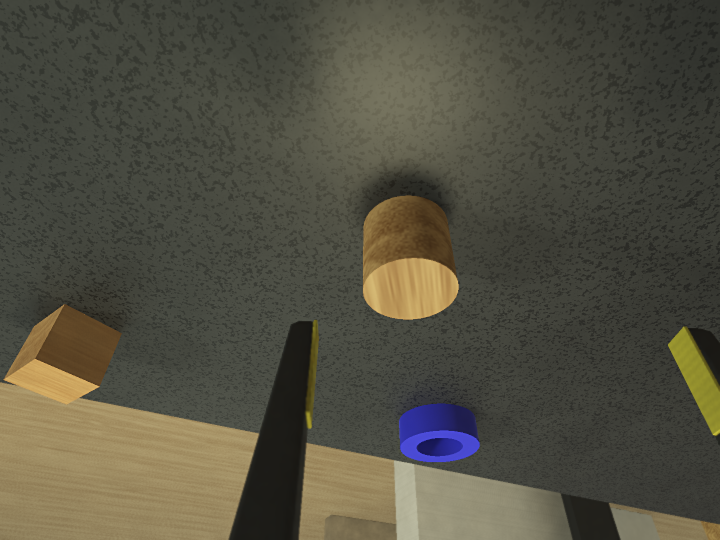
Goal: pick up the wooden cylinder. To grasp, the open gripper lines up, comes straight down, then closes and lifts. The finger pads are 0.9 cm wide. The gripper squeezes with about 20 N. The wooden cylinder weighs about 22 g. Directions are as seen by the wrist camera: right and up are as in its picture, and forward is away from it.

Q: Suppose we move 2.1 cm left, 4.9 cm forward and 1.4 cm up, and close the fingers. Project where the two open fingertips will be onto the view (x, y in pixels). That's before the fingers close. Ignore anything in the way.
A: (274, 277) and (535, 281)

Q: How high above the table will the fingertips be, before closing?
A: 3.1 cm

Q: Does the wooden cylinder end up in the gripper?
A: Yes
